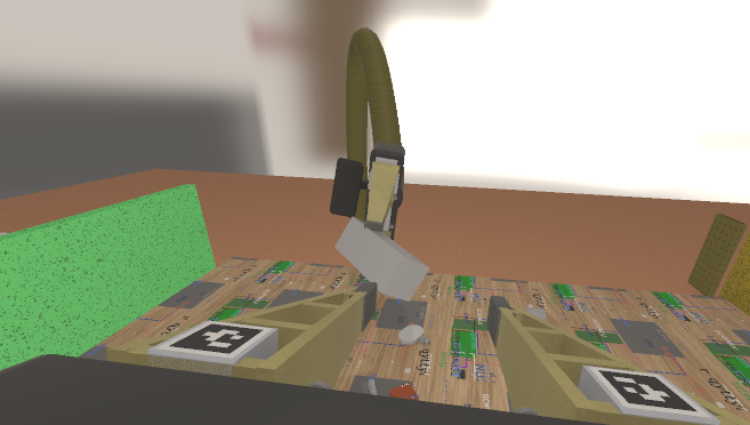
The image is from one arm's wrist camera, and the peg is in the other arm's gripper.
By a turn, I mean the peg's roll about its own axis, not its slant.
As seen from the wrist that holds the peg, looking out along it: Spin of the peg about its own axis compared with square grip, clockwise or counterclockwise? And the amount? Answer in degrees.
30° counterclockwise
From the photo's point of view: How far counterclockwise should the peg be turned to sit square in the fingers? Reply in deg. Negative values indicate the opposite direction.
30
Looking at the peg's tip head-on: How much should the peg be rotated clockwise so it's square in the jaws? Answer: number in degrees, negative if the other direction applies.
-30
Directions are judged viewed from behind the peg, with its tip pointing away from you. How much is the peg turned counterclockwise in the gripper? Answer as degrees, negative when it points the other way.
30
